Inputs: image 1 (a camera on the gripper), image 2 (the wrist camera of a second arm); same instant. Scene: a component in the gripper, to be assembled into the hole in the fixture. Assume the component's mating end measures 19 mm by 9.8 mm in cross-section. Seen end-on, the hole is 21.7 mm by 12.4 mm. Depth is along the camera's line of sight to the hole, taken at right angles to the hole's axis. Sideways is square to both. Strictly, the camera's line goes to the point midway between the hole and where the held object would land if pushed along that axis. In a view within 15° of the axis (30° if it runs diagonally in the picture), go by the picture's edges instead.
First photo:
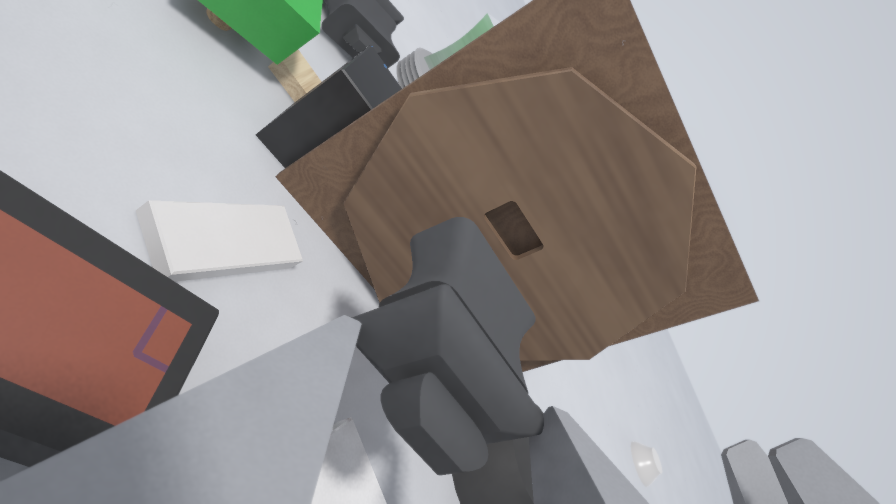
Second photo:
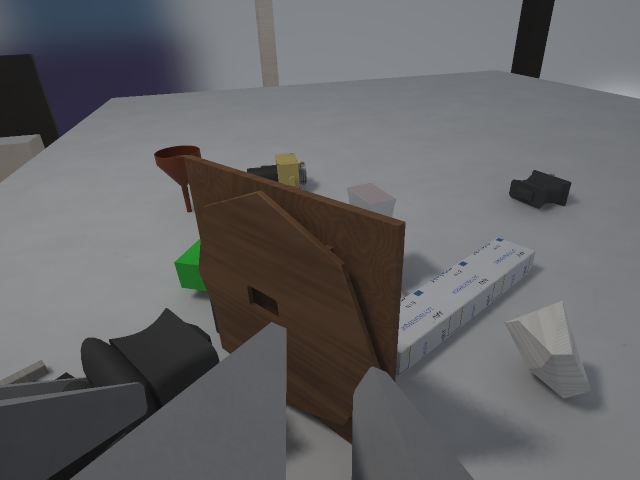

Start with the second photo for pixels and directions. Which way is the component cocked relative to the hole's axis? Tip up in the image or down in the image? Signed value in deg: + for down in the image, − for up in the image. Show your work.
Tip at (204, 335)
30 mm back along its center line: (141, 374)
If it were straight, that would be at (141, 373)
The difference has a component of 1.2 px down in the image
At about 2.46 px/mm, that's 1.2 / 2.46 = 0.5 mm
Its tail end leans asin(0.5 / 30) = 1° that way, so its tip points up in the image
So: -1
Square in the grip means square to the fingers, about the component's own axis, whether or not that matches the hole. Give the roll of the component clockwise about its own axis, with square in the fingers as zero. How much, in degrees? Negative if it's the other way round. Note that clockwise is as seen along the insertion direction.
31
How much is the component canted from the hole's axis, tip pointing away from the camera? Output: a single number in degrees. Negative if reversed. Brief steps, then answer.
If it were straight, the component would be seen about 70° from end-on
It's seen about 72° from end-on
Its tail end leans 72 - 70 = 2° away from the camera, so its tip points towards the camera
So: -2
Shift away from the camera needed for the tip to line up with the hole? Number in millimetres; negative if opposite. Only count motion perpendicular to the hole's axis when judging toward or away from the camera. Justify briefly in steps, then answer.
The second photo: tip at (204, 335), hole at (262, 303)
The first photo: tip at (477, 270), hole at (513, 231)
Let g be the gap along the axis, d the offset away from the second photo's camera, and s the offset downward in the second photo
s ≈ -1.5 mm
In the second photo it looks 29.5 mm out along the axis: 0.88 g + 0.48 d = 29.5
In the first photo it looks -9.0 mm across the axis (right is positive): -0.98 d - 0.22 s = -9.0
Solving: g = 28.3 mm, d = 9.5 mm
So: -9.5
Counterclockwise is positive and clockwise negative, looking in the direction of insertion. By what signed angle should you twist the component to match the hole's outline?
+2°
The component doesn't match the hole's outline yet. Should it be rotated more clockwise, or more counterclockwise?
It should be rotated more counterclockwise.
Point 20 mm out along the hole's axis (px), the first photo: (509, 266)
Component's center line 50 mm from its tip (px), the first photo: (438, 416)
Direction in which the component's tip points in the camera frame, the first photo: [0.21, -0.57, 0.80]
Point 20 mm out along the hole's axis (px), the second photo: (228, 324)
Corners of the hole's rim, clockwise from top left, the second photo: (246, 284), (277, 301), (279, 322), (249, 304)
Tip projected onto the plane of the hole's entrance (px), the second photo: (253, 305)
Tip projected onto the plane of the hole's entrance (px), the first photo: (488, 219)
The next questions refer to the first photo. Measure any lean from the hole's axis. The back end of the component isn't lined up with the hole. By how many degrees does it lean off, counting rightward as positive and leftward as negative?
-2°
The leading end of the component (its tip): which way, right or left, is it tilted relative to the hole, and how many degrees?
Right, 2°
